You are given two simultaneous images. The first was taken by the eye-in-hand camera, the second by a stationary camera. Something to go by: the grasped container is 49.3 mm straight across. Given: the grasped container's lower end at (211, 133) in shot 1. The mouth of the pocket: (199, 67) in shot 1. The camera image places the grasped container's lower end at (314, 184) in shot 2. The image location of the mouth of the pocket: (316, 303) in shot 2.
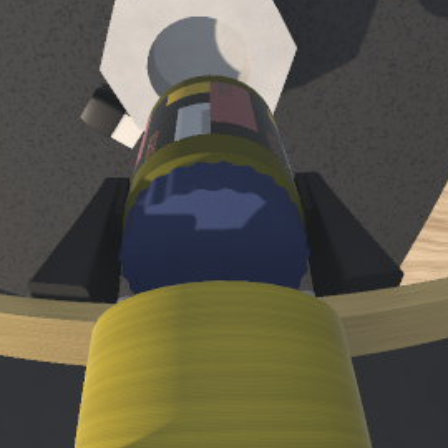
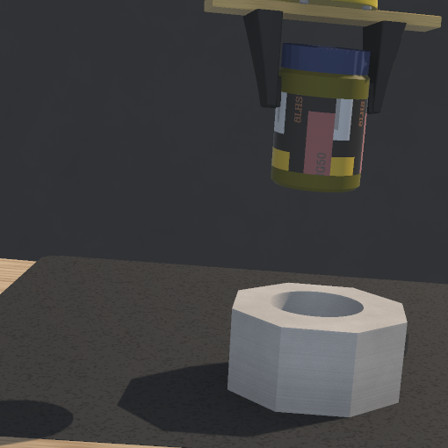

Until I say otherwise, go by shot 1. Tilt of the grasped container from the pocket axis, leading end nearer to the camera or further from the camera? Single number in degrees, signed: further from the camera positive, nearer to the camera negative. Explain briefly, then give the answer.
If it were straight, the grasped container would be seen about 27° from end-on
It's seen about 26° from end-on
Its back end leans 27 - 26 = 1° nearer to the camera, so its leading end points further from the camera
Answer: 1

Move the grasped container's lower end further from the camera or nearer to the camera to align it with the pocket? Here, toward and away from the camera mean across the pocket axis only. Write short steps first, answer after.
Shot 1: leading end at (211, 133), pocket at (199, 67)
Shot 2: leading end at (314, 184), pocket at (316, 303)
Let g be the gap along the axis, d the offset away from shot 1's camera, and s the offset to the right in shot 1
s ≈ 5.3 mm
In shot 1 it looks 25.4 mm out along the axis: 0.32 g + 0.95 d - 0.03 s = 25.4
In shot 2 it looks 65.4 mm out along the axis: 0.97 g + 0.25 d - 0.07 s = 65.4
Solving: g = 66.7 mm, d = 4.5 mm
Answer: Nearer
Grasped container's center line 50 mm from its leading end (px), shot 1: (213, 211)
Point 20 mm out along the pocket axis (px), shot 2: (319, 269)
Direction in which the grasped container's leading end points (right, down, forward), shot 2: [-0.09, 0.95, 0.29]
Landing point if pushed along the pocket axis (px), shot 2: (305, 301)
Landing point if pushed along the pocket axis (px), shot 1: (209, 74)

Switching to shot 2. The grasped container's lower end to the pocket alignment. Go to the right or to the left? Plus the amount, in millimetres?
Right, 6.2 mm

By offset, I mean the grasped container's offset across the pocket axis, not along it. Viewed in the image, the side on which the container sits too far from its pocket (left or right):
Left

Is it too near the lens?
No
